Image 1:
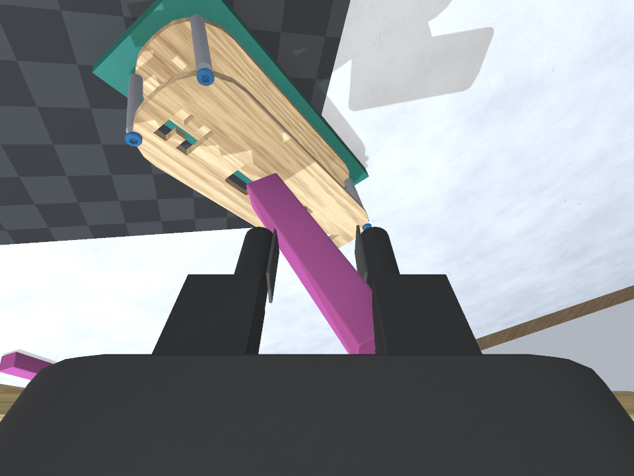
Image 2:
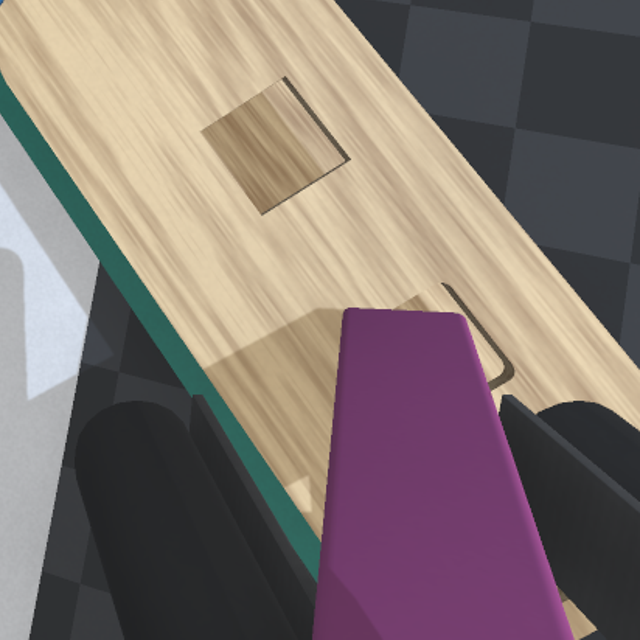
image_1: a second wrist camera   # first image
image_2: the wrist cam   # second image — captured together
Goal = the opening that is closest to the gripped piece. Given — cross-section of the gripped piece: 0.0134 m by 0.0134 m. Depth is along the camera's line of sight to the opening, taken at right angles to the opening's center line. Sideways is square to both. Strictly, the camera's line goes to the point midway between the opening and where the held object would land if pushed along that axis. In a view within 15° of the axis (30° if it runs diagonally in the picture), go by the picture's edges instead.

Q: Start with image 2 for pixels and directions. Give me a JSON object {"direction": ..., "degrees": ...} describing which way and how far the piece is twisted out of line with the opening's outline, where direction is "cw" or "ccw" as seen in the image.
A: {"direction": "cw", "degrees": 32}
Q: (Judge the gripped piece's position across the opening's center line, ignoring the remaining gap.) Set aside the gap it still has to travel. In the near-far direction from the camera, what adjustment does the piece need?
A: Move it farther from the camera.
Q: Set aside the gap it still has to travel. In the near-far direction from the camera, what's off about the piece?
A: It's too near the camera.
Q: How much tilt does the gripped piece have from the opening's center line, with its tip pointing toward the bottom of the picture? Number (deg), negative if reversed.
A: -16
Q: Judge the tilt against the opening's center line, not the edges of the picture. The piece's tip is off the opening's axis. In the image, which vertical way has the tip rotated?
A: Up
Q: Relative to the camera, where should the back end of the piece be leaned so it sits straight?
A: Away from the camera
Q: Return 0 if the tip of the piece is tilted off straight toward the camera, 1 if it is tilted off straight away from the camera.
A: 1
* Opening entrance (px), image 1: (248, 179)
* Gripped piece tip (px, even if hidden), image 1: (264, 190)
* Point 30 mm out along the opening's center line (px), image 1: (260, 236)
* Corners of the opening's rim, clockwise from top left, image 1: (223, 180), (249, 161), (272, 178), (246, 196)
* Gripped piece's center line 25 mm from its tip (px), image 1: (290, 227)
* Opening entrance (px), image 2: (433, 354)
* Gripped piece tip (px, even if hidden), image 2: (406, 362)
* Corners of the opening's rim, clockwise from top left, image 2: (350, 334), (444, 278), (520, 374), (421, 431)
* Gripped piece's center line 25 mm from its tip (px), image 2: (415, 445)
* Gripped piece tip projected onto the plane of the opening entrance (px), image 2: (387, 352)
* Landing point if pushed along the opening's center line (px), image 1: (261, 177)
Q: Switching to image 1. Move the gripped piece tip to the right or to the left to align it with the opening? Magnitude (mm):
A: 5 mm left
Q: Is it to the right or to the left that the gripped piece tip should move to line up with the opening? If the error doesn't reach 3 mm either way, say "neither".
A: Left
